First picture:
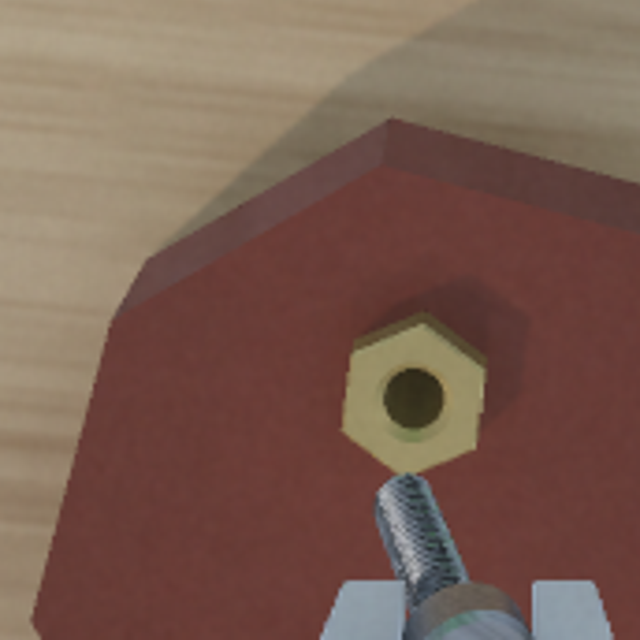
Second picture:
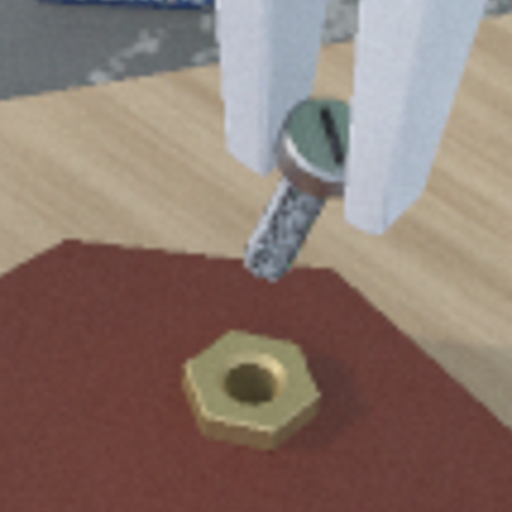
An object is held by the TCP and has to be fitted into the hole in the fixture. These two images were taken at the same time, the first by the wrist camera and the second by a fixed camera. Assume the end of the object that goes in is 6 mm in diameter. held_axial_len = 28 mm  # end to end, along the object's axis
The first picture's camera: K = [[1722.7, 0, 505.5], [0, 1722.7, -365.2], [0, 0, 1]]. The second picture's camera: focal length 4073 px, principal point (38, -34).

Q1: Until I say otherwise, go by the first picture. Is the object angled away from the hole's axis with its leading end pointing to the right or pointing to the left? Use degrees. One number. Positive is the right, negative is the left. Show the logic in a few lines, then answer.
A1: Leading end at (402, 502)
20 mm back along its center line: (452, 626)
If it were straight, that would be at (388, 621)
The difference has a component of 64.1 px to the right
At about 11.83 px/mm, that's 64.1 / 11.83 = 5.4 mm
Its back end leans asin(5.4 / 20) = 16° that way, so its leading end points to the left
So: -16

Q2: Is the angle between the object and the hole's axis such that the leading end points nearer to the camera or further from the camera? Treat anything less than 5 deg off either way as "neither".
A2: neither

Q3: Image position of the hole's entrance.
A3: (413, 402)

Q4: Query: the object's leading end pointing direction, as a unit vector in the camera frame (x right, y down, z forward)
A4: [-0.27, -0.04, 0.96]

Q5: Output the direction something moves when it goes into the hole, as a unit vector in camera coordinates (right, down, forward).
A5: [0.00, 0.00, 1.00]

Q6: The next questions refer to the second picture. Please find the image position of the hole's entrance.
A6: (252, 378)

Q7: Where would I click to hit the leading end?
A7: (267, 259)

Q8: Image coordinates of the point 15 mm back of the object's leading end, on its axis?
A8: (301, 194)

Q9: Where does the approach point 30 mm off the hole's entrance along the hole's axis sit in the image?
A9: (271, 210)

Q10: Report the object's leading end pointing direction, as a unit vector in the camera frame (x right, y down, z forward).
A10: [-0.23, 0.56, 0.80]

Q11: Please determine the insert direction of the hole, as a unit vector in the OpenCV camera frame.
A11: [-0.04, 0.73, 0.68]

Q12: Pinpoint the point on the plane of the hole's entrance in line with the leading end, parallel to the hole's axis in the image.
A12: (253, 378)

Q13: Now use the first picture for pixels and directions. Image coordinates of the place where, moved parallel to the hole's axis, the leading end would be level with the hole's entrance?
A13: (414, 402)
